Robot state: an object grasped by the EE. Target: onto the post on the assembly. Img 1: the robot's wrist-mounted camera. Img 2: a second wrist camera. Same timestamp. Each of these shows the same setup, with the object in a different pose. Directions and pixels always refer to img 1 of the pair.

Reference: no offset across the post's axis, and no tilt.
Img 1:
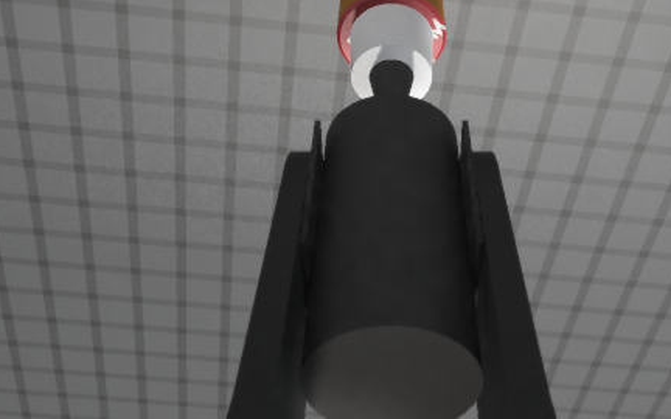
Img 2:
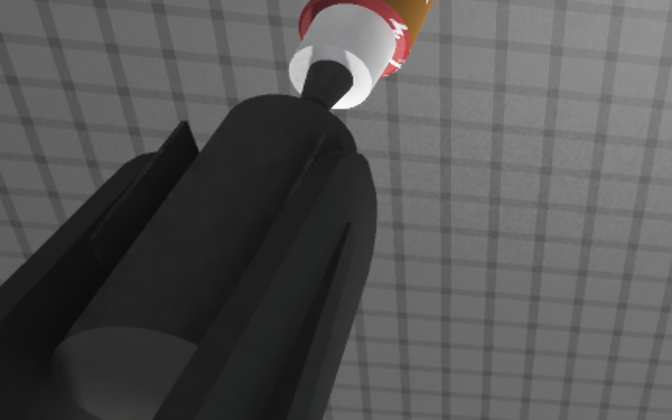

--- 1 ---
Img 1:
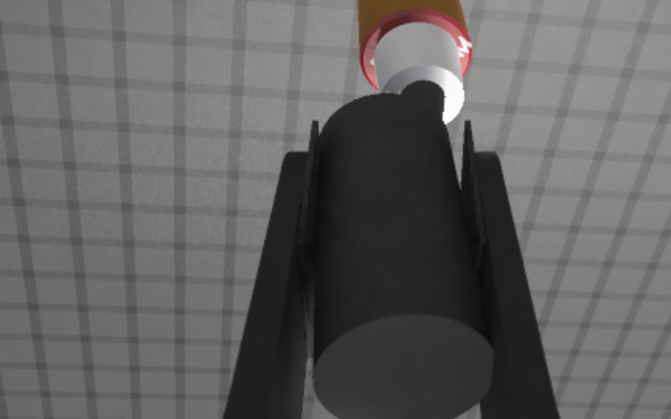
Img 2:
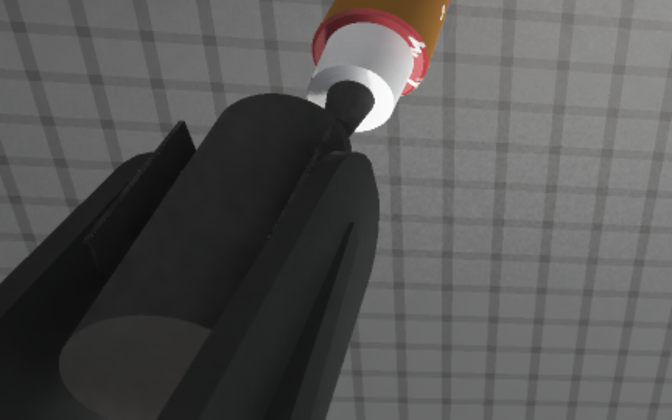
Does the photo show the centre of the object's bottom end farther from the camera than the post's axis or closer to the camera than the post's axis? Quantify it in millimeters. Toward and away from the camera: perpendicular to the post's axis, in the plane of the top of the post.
closer, 0.6 mm

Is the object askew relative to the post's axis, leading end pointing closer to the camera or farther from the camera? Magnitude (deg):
farther, 1°

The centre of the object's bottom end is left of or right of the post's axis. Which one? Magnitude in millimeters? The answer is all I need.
left, 5.7 mm

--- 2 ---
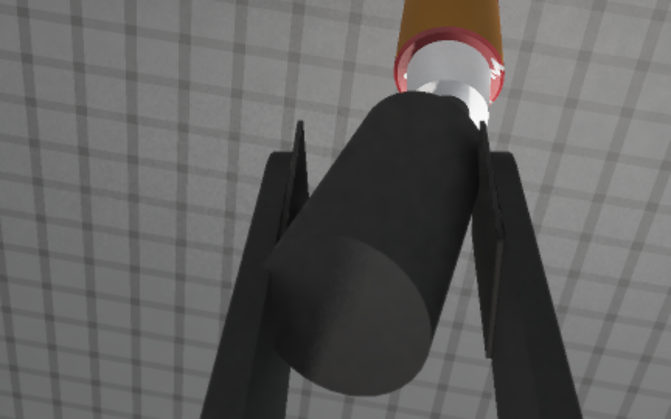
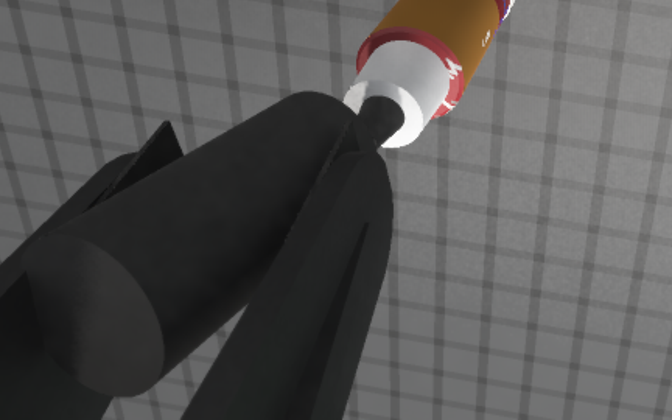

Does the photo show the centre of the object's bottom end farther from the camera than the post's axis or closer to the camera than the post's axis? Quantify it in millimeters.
closer, 1.7 mm

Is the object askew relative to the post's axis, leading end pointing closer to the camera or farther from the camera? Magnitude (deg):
farther, 10°

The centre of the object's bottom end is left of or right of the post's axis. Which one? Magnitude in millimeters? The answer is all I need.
left, 3.0 mm

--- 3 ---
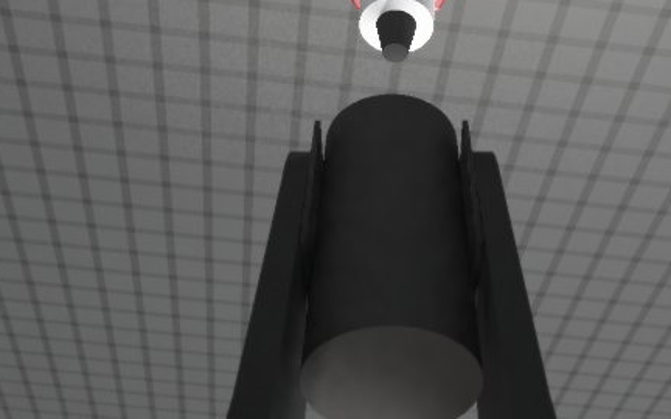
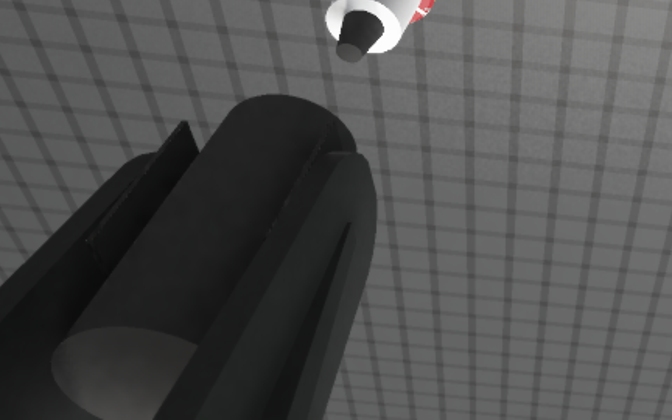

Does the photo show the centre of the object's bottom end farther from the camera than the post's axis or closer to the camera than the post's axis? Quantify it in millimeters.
closer, 2.0 mm

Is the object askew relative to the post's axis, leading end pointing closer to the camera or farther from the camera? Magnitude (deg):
farther, 6°

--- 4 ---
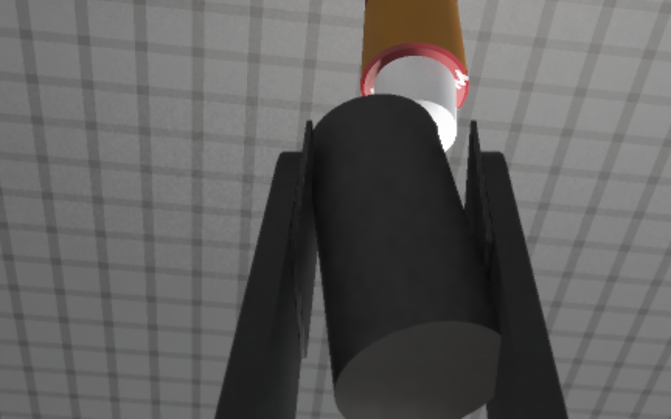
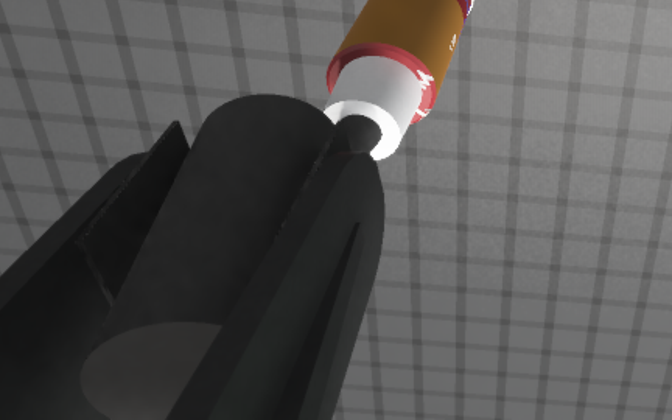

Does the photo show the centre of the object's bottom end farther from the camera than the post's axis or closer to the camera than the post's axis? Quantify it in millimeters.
closer, 7.7 mm

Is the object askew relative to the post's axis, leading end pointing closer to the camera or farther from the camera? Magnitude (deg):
0°

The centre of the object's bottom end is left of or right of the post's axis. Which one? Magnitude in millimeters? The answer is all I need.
left, 5.9 mm

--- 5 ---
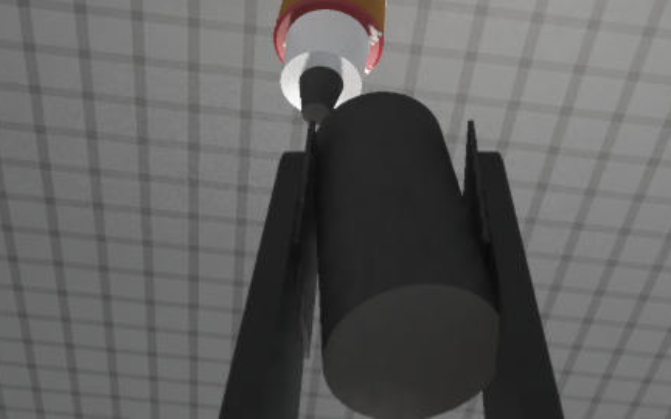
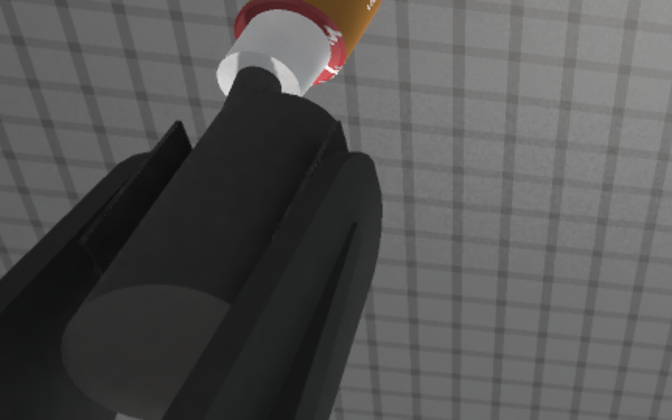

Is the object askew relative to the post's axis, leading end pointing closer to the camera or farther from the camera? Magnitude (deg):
farther, 8°

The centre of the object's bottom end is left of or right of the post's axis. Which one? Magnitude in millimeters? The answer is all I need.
right, 8.5 mm
